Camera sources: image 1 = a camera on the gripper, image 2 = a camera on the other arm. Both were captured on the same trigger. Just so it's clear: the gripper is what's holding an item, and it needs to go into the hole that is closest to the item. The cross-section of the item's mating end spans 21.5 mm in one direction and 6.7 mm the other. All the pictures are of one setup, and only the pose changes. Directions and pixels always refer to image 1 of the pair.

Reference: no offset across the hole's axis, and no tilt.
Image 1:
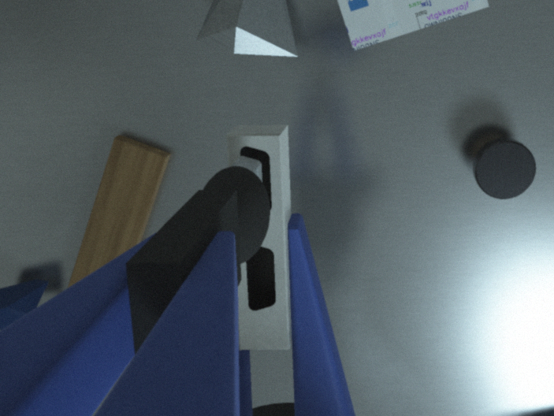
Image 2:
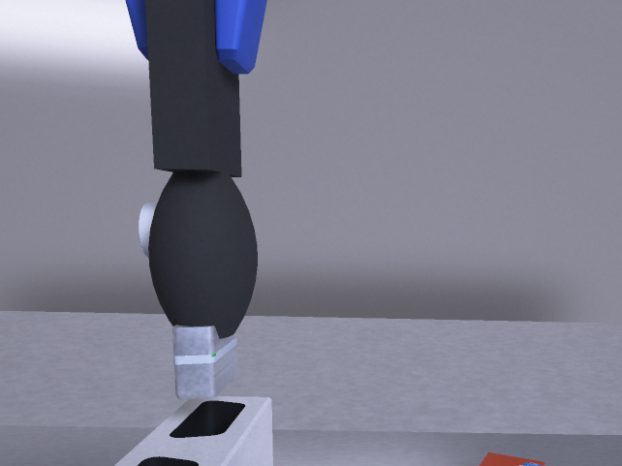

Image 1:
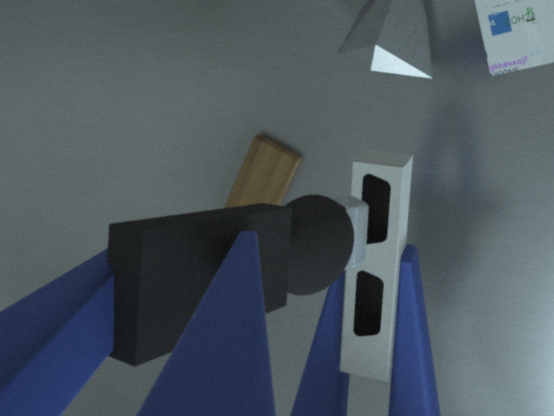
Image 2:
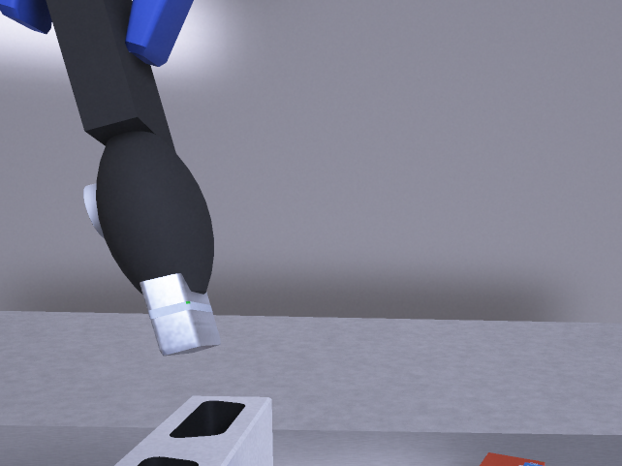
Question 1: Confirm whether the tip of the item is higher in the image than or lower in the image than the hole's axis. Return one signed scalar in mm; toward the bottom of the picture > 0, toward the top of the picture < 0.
+2.3
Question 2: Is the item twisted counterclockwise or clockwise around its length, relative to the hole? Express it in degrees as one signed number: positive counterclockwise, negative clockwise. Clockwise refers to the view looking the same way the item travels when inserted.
+4
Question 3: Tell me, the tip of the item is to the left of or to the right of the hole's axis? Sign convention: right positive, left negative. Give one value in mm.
-2.0

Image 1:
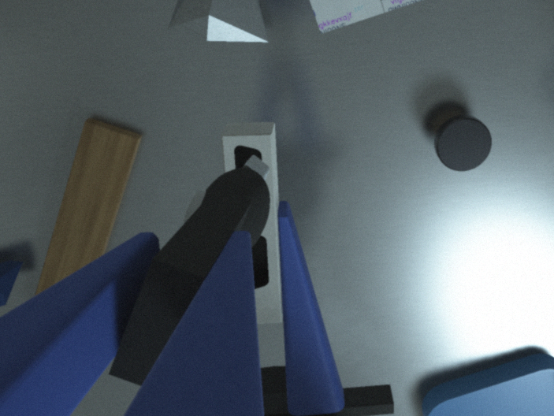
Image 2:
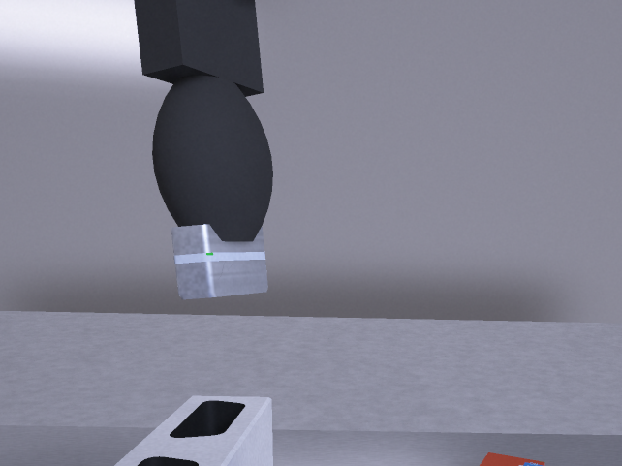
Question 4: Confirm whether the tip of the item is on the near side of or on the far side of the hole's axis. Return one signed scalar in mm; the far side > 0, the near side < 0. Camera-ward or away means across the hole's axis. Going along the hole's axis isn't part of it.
-5.6
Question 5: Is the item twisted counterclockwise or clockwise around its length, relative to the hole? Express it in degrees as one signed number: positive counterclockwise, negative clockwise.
-24
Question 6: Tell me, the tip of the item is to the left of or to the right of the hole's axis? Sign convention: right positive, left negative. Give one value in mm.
+1.3
